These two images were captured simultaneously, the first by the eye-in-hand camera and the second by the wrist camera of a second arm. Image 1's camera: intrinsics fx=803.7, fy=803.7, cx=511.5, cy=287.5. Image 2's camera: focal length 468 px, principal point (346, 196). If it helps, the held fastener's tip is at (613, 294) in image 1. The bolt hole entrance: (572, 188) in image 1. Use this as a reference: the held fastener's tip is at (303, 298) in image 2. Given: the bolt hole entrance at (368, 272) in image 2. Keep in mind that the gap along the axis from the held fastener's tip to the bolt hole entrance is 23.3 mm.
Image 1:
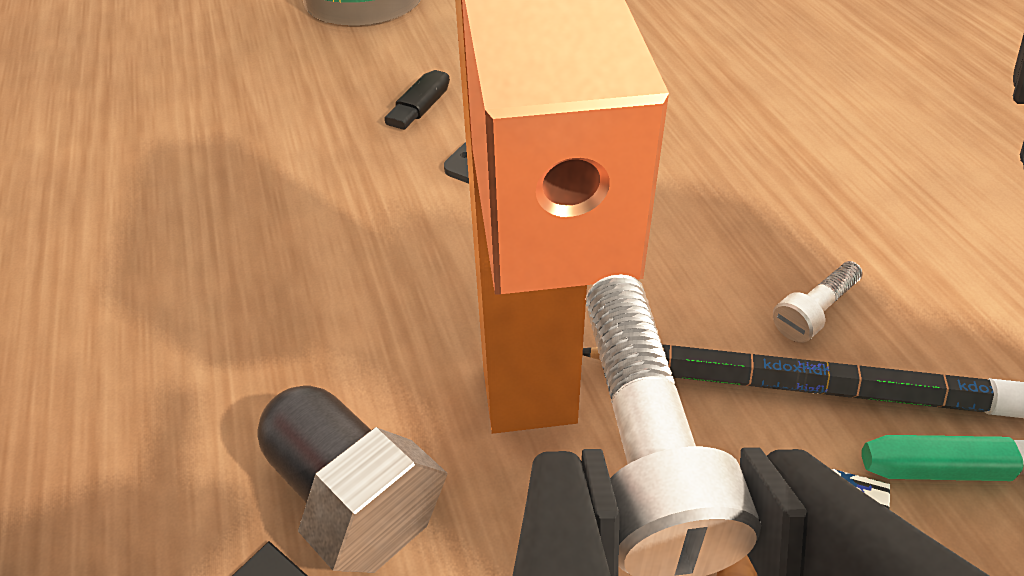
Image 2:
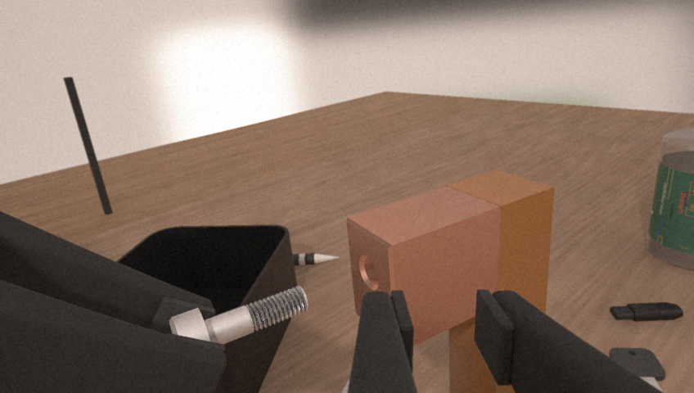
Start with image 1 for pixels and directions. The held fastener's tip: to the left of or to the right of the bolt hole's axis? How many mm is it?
1 mm right
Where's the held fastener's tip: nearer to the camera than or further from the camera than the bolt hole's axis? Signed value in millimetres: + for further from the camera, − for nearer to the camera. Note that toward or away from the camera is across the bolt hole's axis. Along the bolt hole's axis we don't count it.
0
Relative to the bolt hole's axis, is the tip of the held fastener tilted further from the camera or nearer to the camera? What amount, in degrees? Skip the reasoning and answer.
0 degrees
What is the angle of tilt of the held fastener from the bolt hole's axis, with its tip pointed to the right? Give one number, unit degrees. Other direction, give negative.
0
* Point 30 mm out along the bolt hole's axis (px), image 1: (614, 336)
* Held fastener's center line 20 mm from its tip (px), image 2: (237, 323)
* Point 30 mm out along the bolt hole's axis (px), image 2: (281, 306)
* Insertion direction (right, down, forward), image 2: [0.87, -0.25, 0.43]
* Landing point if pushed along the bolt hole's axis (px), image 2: (370, 272)
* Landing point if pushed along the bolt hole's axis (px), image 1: (581, 183)
